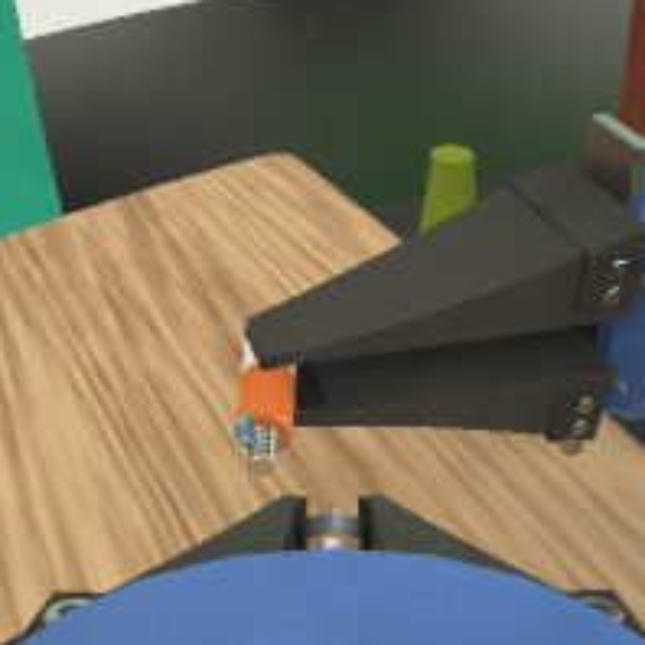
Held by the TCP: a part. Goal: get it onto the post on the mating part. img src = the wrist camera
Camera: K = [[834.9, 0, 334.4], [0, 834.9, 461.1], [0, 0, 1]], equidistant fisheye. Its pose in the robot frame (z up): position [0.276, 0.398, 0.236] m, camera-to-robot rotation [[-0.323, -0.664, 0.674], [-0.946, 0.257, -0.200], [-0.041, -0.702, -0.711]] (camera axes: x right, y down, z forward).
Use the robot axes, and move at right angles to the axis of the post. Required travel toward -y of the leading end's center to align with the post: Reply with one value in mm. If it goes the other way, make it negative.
-14.5
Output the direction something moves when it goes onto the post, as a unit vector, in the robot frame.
[0.95, -0.32, 0.00]
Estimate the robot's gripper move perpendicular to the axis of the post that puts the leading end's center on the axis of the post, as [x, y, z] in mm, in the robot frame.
[4.9, 14.5, -3.6]
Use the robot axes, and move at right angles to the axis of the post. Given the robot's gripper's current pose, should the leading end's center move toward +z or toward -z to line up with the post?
-z
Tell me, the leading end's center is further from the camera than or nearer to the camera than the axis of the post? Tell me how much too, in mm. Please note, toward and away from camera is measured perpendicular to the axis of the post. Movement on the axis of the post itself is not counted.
5.1 mm nearer
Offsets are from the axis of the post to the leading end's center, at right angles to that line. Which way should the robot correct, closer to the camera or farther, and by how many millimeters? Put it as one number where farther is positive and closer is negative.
+5.1 mm
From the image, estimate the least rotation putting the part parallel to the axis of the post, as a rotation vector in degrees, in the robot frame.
[2, 6, 0]
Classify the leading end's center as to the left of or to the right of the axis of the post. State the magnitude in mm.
14.8 mm right
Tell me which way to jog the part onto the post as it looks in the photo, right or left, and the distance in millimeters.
Left, 14.8 millimeters
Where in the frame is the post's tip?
(261, 467)
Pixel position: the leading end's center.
(333, 524)
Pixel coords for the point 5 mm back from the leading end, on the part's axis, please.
(333, 546)
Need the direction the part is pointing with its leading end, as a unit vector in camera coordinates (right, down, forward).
[0.00, -0.79, 0.62]
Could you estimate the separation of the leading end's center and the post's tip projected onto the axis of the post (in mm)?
19.0
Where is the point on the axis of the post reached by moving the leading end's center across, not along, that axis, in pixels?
(255, 538)
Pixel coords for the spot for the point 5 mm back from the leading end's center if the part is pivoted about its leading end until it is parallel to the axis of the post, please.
(333, 544)
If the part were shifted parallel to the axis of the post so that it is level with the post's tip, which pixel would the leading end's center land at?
(333, 453)
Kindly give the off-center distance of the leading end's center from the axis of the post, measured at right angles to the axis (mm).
15.7
